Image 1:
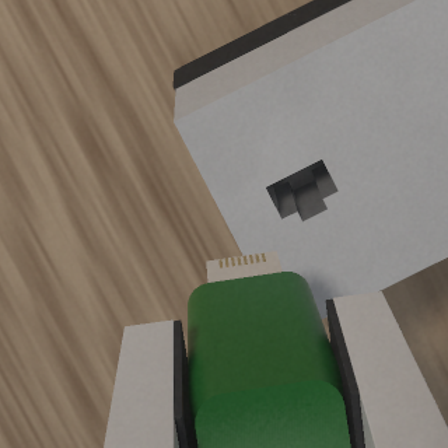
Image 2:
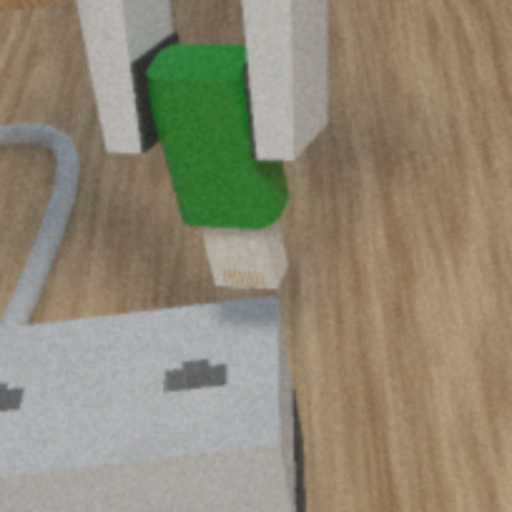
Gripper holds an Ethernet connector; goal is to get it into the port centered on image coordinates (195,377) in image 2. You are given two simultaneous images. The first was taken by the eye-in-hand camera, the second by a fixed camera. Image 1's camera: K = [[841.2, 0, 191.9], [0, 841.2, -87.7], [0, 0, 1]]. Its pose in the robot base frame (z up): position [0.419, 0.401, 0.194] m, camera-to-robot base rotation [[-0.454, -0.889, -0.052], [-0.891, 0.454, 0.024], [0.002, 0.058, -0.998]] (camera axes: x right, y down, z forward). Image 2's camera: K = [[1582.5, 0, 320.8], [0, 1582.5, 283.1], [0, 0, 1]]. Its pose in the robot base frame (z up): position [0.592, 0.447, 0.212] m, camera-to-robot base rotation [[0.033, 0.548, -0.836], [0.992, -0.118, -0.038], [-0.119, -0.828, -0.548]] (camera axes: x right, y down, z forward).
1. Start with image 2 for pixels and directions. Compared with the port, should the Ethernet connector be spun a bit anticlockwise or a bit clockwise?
anticlockwise
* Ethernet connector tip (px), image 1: (244,275)
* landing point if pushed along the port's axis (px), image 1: (237,222)
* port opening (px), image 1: (301,189)
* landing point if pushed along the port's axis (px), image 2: (268,369)
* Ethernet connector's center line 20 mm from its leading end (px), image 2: (230,185)
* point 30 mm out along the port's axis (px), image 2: (167,241)
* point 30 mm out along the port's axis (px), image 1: (328,265)
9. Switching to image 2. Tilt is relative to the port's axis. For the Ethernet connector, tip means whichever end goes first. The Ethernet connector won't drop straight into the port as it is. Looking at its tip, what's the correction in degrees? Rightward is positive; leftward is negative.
-3°
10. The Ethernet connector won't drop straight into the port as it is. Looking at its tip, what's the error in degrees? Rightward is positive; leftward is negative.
+3°
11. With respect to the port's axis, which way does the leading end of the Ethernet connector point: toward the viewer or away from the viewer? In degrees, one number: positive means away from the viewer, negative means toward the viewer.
4
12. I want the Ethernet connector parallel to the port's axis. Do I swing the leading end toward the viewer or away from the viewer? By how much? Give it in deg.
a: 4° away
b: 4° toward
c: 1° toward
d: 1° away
b
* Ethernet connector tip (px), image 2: (252,276)
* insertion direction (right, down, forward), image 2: [0.12, 0.83, 0.55]
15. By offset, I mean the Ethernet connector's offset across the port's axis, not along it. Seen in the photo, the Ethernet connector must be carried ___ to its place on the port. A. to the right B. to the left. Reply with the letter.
B
